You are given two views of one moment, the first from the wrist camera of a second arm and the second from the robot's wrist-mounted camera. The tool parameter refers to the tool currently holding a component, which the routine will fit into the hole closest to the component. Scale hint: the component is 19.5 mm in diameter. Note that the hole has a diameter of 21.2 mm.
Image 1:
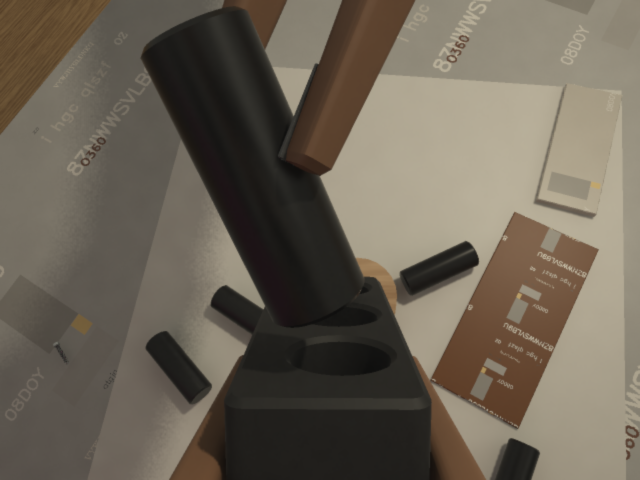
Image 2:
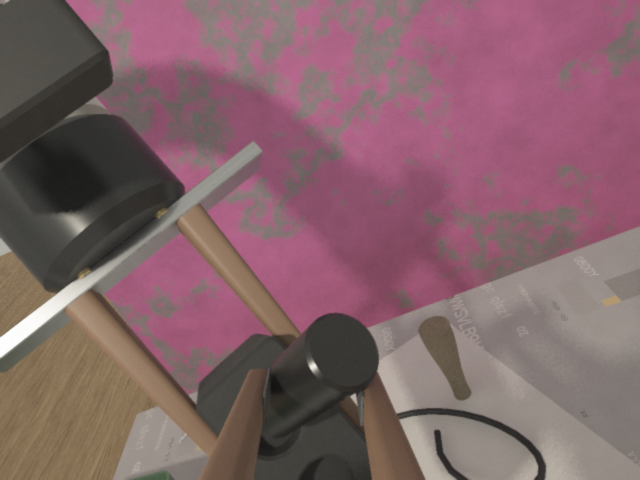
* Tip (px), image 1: (319, 301)
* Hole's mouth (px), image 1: (340, 353)
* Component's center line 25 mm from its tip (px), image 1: (264, 184)
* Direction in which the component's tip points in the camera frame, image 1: [0.40, 0.88, 0.26]
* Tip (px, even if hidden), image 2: (272, 406)
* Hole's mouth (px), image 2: (271, 424)
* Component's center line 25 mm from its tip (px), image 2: (301, 383)
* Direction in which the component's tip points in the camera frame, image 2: [-0.38, 0.50, 0.78]
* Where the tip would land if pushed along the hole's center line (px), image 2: (268, 400)
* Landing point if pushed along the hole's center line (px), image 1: (319, 364)
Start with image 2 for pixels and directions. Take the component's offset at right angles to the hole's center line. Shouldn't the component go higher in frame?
No
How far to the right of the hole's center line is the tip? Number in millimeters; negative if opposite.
-1.2
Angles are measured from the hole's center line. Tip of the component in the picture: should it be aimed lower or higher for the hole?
higher
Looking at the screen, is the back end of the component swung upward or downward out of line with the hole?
upward
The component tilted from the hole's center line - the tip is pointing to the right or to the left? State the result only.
Left
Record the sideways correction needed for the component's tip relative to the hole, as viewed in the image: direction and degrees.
Right, 11°
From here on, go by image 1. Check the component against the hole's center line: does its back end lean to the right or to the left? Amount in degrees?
23° left
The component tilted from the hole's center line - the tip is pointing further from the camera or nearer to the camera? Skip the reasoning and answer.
Further
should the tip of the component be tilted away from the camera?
no
